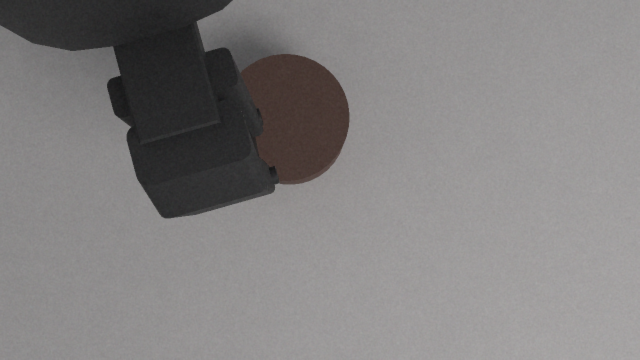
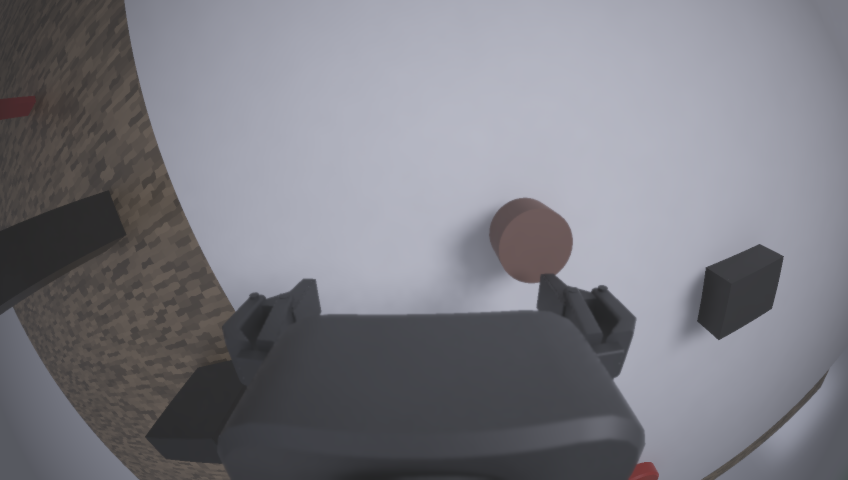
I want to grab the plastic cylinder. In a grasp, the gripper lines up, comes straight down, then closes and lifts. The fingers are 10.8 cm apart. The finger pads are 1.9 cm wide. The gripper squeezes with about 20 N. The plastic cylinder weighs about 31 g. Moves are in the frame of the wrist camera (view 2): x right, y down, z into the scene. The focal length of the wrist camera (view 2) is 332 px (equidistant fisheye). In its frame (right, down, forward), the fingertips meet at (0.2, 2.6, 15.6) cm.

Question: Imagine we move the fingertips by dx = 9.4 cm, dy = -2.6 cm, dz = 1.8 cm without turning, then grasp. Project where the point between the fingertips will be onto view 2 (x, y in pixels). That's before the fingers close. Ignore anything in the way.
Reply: (590, 240)

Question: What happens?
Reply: A finger hits the plastic cylinder on the way in.

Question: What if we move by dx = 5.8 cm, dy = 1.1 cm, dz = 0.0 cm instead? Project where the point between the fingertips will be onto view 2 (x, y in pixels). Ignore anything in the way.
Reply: (544, 313)

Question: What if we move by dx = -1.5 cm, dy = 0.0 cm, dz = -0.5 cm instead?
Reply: (396, 296)

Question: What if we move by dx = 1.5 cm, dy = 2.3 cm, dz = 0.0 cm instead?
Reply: (459, 341)

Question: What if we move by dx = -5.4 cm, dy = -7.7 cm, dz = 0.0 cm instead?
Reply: (320, 138)

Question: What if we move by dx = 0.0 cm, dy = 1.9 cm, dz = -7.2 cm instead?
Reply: (431, 404)

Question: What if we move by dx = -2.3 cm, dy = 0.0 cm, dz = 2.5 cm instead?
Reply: (385, 287)
